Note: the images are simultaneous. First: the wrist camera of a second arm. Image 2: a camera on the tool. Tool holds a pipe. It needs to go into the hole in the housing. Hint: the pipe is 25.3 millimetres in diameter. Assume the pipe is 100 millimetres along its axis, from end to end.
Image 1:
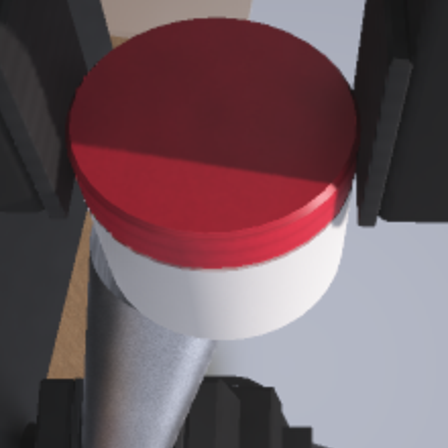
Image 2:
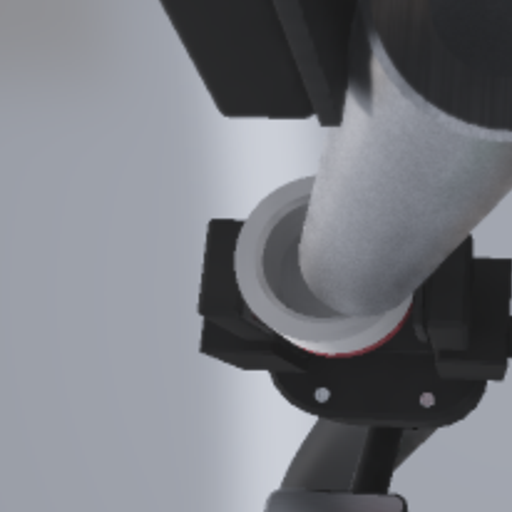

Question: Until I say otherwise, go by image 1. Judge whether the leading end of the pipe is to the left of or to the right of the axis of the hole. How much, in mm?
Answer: Left, 8.4 mm
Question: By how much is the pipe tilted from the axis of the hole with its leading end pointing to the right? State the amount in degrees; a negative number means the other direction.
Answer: +14
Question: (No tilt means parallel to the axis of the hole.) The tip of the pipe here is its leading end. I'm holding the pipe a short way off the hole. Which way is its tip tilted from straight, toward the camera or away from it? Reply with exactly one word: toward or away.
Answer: toward
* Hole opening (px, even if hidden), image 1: (225, 236)
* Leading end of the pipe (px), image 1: (172, 248)
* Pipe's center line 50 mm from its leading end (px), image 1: (143, 371)
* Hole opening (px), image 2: (323, 256)
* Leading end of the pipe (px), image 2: (362, 256)
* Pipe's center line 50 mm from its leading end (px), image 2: (404, 179)
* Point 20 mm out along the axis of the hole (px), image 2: (304, 230)
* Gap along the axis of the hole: 3.3 mm
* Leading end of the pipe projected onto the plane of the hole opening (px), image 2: (364, 260)
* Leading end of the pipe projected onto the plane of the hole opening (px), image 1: (169, 235)
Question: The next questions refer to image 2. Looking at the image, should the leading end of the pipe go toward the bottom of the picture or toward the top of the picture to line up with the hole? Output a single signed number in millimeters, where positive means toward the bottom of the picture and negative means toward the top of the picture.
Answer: -0.5
